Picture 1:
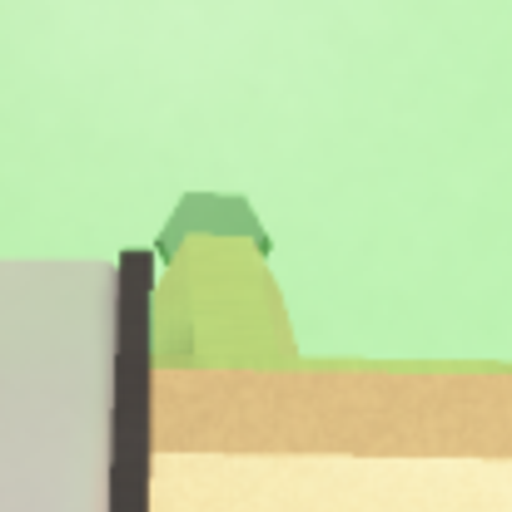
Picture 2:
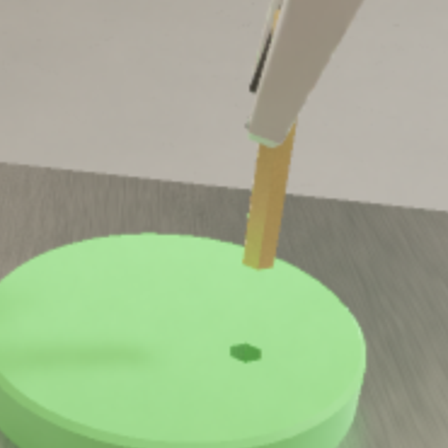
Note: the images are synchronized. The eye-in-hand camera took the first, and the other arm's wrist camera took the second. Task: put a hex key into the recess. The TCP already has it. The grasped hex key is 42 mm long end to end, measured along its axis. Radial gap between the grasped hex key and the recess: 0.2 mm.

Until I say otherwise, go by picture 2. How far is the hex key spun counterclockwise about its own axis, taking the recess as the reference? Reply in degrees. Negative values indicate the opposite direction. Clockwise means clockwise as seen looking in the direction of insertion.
0

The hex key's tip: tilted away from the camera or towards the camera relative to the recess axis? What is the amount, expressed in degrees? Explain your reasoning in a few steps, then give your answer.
If it were straight, the hex key would be seen about 62° from end-on
It's seen about 62° from end-on
Its tail end leans 62 - 62 = 0°
Answer: 0°
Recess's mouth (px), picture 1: (213, 244)
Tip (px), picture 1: (217, 288)
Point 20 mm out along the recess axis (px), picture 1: (221, 291)
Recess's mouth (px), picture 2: (245, 352)
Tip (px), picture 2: (257, 263)
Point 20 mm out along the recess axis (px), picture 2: (258, 260)
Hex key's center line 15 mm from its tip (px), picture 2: (269, 186)
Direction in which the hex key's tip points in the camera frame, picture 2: [-0.09, 0.83, 0.55]
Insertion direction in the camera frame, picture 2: [-0.08, 0.83, 0.55]
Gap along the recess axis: 19.5 mm
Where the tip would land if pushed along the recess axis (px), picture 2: (245, 353)
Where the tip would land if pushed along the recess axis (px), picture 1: (210, 243)

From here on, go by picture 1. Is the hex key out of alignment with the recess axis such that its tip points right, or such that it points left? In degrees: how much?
0°
